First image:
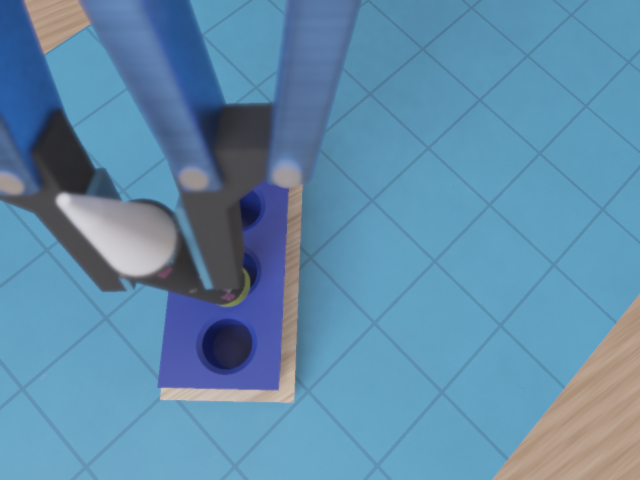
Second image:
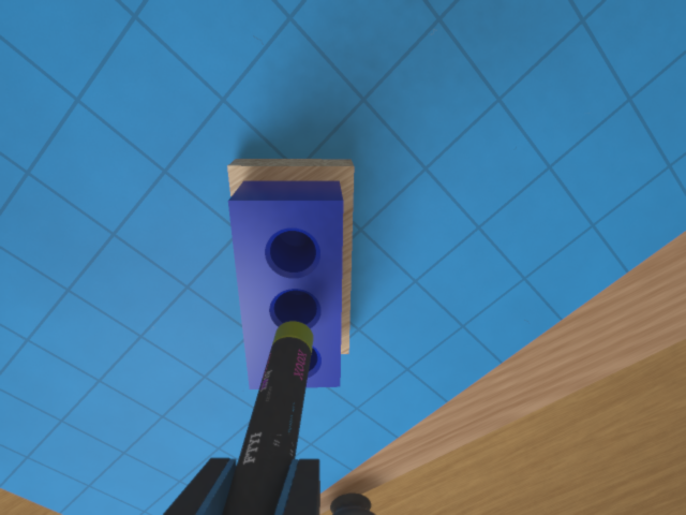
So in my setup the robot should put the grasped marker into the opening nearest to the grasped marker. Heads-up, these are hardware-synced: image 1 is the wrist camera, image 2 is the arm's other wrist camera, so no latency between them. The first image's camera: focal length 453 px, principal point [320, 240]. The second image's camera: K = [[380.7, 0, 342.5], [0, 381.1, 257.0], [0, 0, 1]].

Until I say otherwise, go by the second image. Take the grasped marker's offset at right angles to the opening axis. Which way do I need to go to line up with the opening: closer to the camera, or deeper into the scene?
Closer to the camera.

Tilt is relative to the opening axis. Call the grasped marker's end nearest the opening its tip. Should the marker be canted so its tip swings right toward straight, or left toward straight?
Left

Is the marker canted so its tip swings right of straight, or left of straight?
Right

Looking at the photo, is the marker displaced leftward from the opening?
No

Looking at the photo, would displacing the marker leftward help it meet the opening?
Yes

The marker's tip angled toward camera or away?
toward
